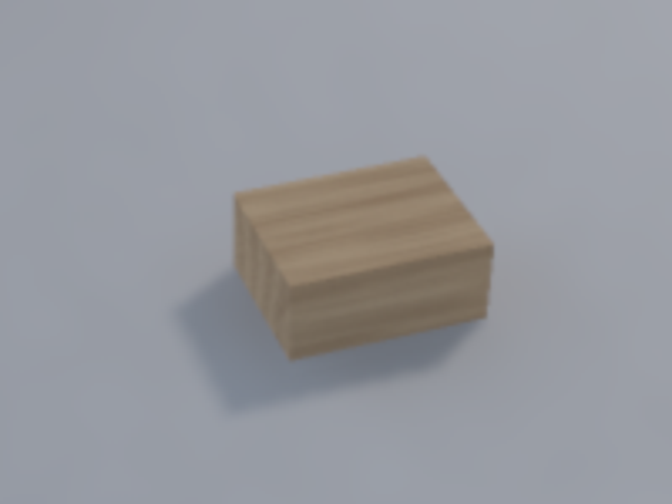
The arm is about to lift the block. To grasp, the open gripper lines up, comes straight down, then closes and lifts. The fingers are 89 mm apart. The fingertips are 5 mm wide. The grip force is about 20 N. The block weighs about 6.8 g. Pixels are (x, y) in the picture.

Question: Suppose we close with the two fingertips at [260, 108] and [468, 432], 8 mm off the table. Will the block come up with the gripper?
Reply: Yes.
